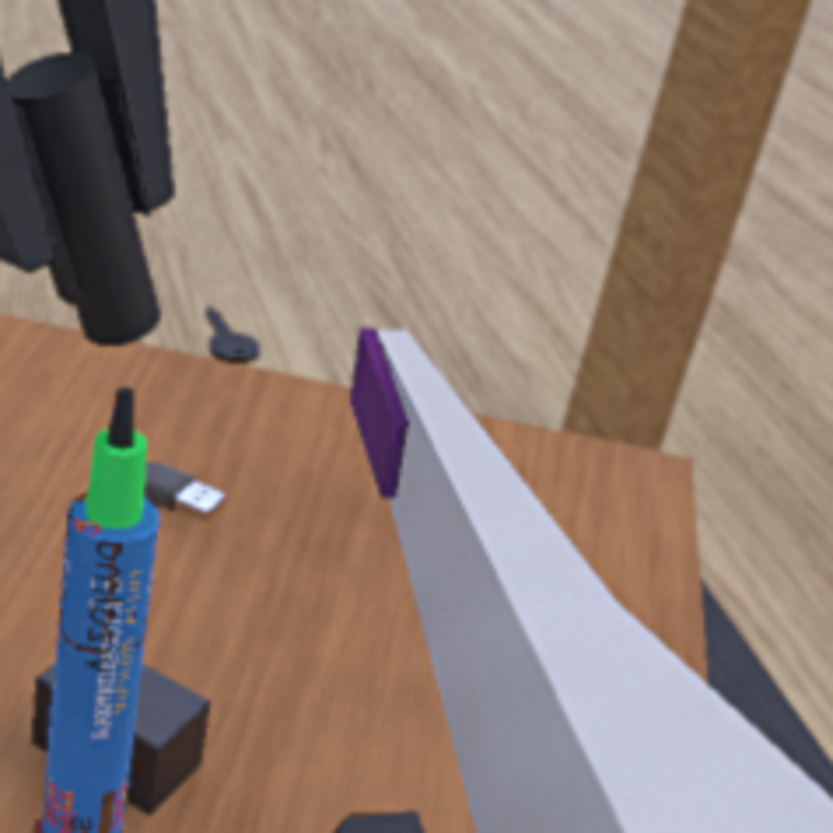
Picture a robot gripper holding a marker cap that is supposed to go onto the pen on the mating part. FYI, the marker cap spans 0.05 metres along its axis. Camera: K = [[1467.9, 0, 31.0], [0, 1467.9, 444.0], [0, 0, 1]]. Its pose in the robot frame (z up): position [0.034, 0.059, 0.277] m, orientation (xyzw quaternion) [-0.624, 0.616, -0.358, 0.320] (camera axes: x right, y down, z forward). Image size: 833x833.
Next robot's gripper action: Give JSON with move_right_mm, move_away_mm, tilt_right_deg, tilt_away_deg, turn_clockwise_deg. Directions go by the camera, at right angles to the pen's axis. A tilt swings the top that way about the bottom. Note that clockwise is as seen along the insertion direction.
{"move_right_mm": 1.8, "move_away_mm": -9.8, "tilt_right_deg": 18, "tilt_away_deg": 9, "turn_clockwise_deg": 0}

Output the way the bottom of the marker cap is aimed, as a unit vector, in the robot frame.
[0.11, -0.32, -0.94]

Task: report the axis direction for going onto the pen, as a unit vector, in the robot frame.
[0.00, 0.00, -1.00]

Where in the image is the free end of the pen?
(125, 391)

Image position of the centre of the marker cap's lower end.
(122, 322)

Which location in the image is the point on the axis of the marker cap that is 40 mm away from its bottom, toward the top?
(64, 128)

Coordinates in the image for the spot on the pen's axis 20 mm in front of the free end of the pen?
(136, 290)

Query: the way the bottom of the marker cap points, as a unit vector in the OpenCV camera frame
[0.27, 0.74, 0.61]

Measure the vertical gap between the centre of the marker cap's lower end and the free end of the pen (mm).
8.5 mm

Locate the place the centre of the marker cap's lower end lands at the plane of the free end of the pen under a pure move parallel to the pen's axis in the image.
(118, 363)
